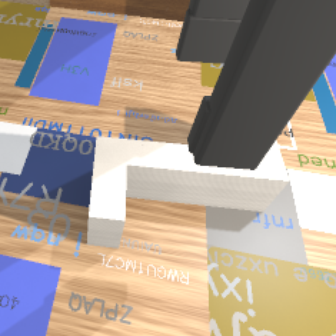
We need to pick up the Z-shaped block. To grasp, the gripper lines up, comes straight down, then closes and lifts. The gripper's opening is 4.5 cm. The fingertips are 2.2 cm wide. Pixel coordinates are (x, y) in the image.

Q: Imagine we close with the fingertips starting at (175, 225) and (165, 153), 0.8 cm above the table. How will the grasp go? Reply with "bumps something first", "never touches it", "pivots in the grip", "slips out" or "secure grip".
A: secure grip
